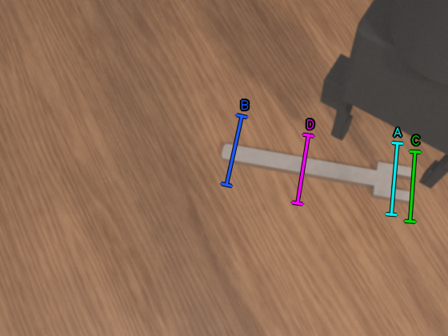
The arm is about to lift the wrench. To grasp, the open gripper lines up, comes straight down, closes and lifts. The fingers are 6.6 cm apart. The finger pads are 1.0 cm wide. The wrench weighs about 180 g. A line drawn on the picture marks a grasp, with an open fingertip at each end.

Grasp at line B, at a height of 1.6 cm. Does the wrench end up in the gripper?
No.
